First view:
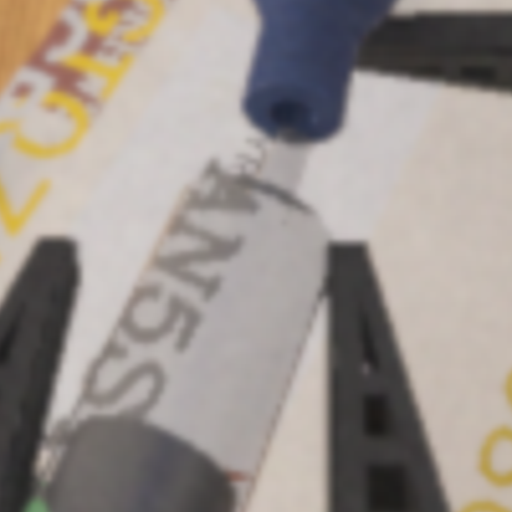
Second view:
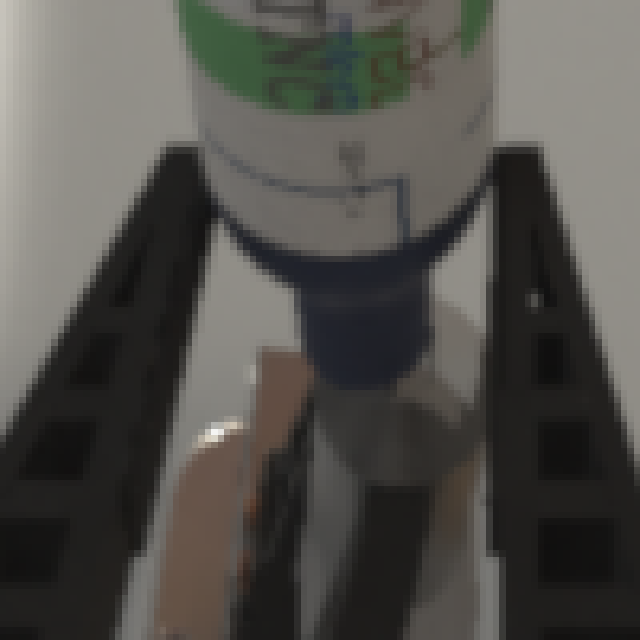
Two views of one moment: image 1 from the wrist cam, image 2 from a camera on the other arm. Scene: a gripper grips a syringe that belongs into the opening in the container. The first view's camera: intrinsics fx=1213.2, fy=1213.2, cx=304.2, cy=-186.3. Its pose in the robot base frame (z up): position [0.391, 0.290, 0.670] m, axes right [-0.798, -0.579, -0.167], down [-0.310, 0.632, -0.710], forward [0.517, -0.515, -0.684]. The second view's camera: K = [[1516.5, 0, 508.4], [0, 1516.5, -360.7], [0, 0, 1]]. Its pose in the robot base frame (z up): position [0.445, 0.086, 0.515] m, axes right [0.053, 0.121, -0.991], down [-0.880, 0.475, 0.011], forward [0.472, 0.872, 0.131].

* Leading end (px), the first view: (294, 141)
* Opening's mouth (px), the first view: (292, 115)
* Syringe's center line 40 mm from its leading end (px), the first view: (155, 468)
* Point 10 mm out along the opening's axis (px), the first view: (277, 190)
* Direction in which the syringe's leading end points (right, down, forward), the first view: [0.32, -0.56, 0.77]
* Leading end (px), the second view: (411, 332)
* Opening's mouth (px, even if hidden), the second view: (366, 329)
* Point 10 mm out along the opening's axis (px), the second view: (371, 387)
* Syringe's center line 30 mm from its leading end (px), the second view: (399, 445)
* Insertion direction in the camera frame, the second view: [0.01, -0.83, -0.56]
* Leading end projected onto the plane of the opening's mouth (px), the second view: (411, 329)
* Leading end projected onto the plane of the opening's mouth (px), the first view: (294, 137)
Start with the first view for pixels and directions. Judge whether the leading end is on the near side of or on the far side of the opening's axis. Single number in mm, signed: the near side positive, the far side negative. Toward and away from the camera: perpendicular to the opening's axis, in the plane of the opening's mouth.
-4.2
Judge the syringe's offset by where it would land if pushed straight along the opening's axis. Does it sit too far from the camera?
Yes.
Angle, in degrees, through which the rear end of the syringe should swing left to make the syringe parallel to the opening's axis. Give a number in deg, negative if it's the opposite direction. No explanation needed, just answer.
-10
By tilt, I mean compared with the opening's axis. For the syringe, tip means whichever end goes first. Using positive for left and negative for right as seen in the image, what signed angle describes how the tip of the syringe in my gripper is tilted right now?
-10°
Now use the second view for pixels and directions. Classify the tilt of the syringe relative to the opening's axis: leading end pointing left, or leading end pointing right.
Right
